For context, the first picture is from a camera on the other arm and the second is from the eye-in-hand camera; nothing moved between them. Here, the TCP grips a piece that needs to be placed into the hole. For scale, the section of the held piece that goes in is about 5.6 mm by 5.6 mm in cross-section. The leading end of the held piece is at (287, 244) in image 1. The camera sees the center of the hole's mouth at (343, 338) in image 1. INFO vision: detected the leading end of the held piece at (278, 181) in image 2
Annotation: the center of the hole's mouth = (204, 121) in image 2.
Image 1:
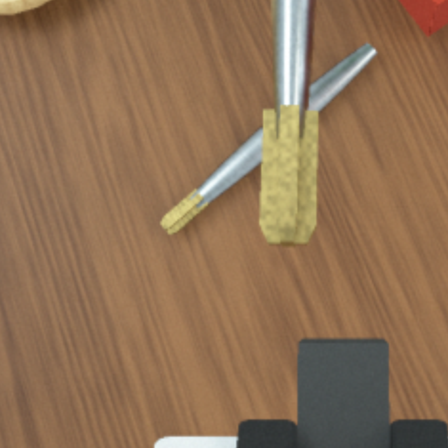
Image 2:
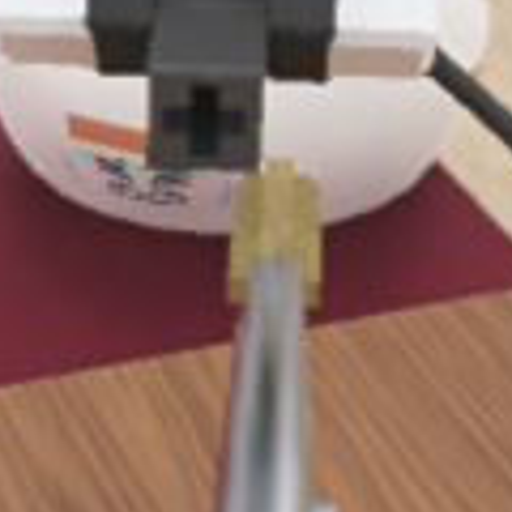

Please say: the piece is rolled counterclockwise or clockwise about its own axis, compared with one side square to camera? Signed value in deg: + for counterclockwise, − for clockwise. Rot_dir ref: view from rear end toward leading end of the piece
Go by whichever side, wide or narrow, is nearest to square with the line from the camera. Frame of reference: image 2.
0
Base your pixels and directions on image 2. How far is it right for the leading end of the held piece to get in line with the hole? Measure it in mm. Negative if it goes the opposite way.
-5.5
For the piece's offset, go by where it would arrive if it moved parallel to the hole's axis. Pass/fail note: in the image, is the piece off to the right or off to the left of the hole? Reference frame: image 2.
Off to the right
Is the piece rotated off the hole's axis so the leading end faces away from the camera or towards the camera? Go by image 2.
towards
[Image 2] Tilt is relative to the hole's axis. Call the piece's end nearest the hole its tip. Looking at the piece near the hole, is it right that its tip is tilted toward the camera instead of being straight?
Yes
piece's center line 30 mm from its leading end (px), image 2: (265, 455)
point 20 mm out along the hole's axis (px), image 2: (188, 257)
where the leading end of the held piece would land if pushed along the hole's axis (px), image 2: (280, 125)
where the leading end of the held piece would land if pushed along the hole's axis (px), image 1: (286, 338)
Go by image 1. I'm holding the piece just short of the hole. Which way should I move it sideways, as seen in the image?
Right.
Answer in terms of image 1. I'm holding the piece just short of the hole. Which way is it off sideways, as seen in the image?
Left.
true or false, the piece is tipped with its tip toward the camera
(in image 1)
true
